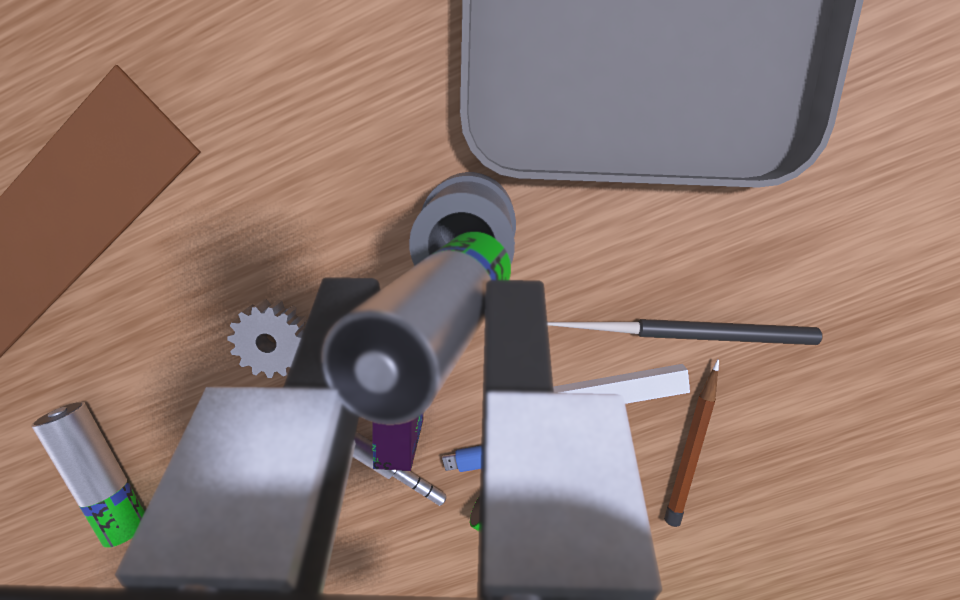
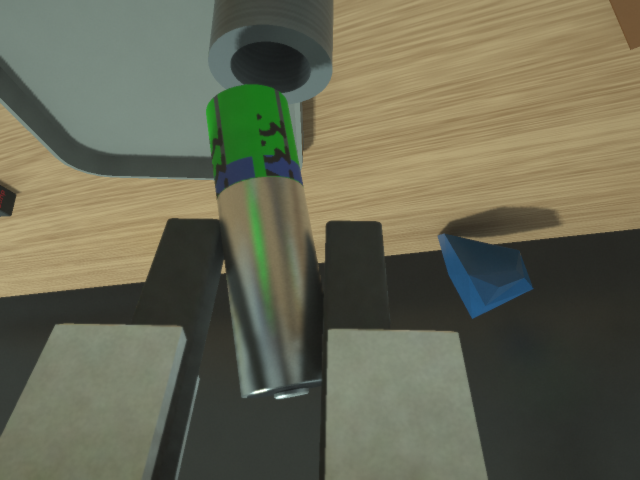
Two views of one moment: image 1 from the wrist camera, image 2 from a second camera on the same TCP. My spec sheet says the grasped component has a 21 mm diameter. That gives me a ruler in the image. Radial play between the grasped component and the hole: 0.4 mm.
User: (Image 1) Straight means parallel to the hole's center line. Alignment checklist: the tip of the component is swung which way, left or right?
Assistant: right

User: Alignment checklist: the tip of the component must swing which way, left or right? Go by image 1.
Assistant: left

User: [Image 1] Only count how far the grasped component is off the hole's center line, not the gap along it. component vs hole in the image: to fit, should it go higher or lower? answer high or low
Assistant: high

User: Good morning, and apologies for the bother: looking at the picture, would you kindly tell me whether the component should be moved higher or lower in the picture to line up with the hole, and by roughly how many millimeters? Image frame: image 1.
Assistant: Higher, by 3.0 mm

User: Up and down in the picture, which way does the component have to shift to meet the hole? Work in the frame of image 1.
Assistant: Up

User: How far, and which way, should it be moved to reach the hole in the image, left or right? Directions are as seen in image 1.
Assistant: 4.9 mm left
